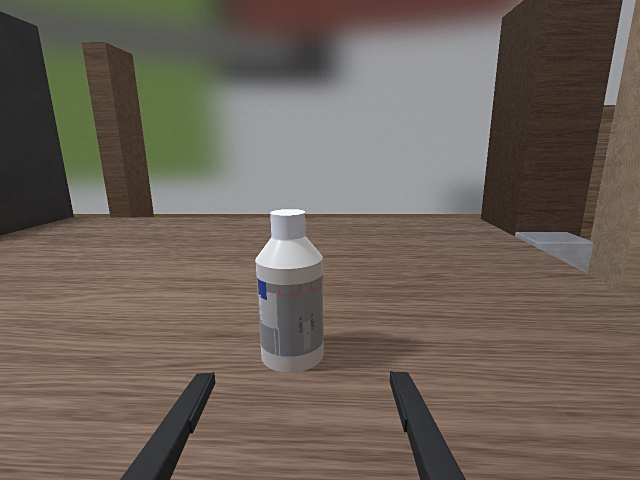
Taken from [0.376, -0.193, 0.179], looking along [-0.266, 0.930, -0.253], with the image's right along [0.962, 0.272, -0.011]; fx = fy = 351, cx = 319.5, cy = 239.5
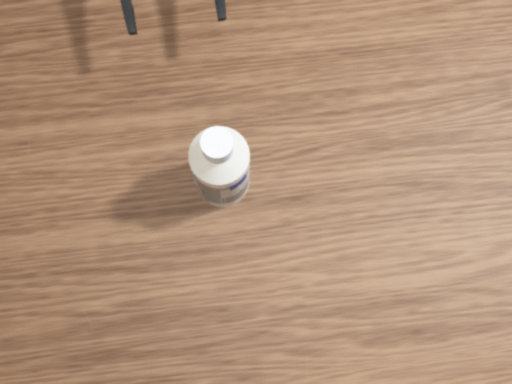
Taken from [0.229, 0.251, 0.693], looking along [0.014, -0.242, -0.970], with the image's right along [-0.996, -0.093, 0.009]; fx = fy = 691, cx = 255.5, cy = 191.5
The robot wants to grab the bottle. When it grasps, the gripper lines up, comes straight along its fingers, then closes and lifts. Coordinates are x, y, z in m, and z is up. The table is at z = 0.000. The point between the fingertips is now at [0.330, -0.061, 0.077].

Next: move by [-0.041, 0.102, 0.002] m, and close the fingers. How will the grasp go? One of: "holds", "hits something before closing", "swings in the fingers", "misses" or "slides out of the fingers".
misses
